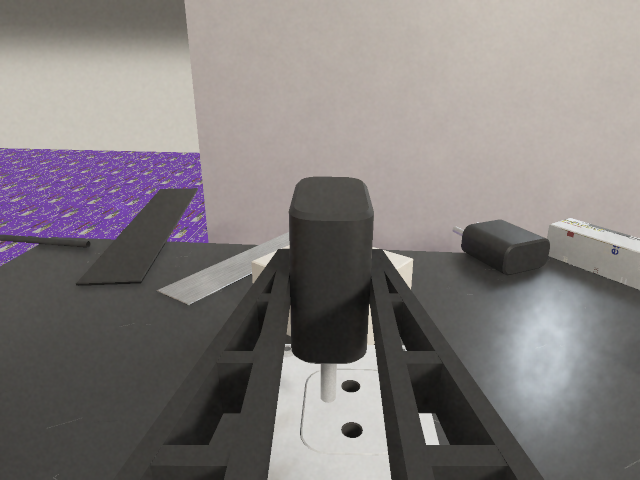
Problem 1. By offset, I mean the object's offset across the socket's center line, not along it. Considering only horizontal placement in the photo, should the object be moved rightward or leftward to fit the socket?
It should be moved rightward.
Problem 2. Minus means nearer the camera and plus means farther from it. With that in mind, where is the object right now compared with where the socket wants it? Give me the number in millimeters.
+0.9 mm
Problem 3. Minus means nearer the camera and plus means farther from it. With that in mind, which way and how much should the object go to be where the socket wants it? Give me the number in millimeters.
-0.9 mm
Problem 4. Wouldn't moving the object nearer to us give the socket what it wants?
Yes
